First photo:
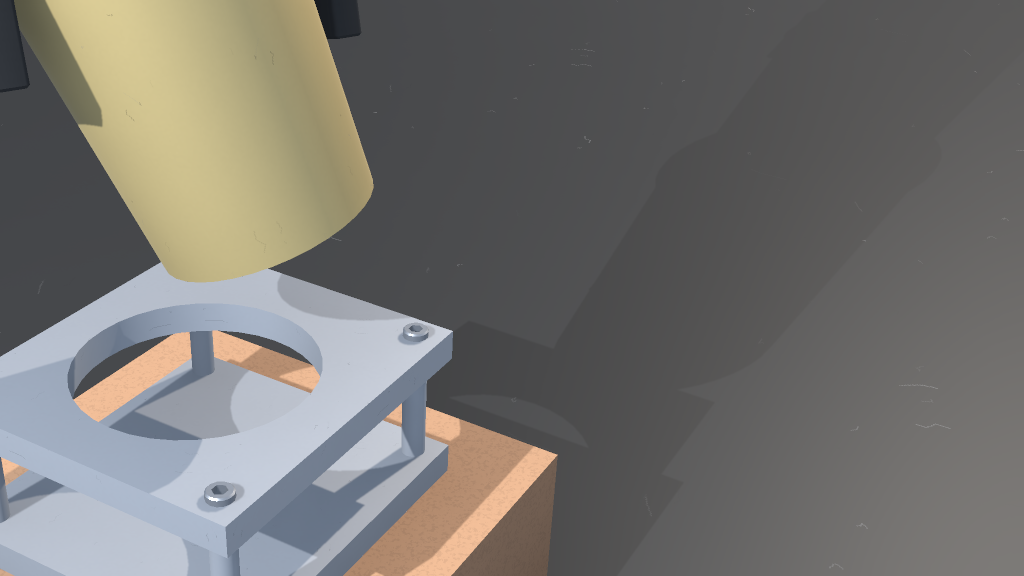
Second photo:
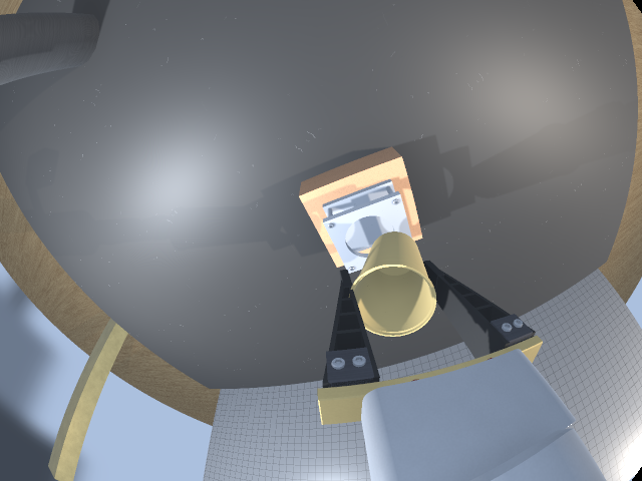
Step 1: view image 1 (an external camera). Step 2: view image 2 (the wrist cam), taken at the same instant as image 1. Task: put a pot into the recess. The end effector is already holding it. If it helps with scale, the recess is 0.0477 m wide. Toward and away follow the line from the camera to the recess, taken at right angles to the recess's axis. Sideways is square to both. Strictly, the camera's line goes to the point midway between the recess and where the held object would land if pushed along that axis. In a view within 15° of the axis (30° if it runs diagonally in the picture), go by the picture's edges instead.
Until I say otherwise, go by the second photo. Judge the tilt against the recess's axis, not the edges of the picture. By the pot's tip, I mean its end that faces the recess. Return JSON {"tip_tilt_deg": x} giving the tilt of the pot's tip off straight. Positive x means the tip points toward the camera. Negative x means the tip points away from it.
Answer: {"tip_tilt_deg": -19}
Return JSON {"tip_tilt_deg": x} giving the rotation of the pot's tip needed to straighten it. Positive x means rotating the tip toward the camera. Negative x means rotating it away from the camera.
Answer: {"tip_tilt_deg": 19}
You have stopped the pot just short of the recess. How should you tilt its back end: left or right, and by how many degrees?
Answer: Right, 10°
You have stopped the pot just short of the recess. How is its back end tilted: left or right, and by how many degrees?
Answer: Left, 10°
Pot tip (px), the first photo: (268, 220)
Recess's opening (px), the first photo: (197, 366)
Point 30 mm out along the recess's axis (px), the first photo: (187, 227)
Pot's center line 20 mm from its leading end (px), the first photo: (225, 126)
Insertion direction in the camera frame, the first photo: [-0.05, 0.87, 0.50]
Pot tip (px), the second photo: (394, 254)
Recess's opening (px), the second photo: (370, 237)
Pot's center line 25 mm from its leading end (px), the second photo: (394, 268)
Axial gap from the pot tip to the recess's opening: 26 mm
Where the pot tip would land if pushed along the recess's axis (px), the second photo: (388, 237)
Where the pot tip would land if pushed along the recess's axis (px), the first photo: (273, 338)
